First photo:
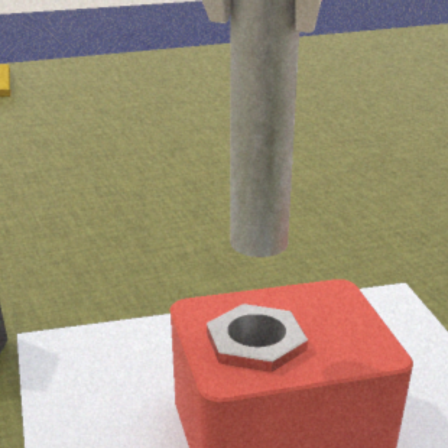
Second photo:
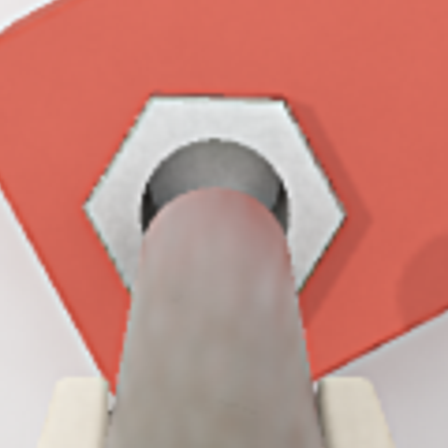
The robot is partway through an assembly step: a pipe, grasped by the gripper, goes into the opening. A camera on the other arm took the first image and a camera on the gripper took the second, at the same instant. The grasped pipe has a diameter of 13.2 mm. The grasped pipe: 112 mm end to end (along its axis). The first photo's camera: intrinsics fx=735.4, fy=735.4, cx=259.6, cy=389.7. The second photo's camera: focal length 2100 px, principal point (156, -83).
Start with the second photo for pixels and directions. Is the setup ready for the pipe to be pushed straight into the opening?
Yes. It's lined up and straight, so guide it straight in.
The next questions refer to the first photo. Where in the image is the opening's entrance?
(256, 330)
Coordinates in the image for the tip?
(259, 242)
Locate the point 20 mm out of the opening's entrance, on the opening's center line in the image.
(259, 259)
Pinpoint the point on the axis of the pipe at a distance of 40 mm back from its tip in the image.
(264, 59)
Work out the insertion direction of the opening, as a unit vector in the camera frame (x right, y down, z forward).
[-0.03, 0.78, 0.63]
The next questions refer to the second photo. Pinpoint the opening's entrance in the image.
(215, 213)
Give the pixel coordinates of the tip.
(215, 262)
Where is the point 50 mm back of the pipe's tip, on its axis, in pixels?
(214, 425)
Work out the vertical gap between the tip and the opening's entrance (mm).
24 mm
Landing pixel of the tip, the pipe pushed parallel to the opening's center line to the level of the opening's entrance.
(214, 214)
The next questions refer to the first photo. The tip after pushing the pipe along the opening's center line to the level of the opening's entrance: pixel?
(256, 330)
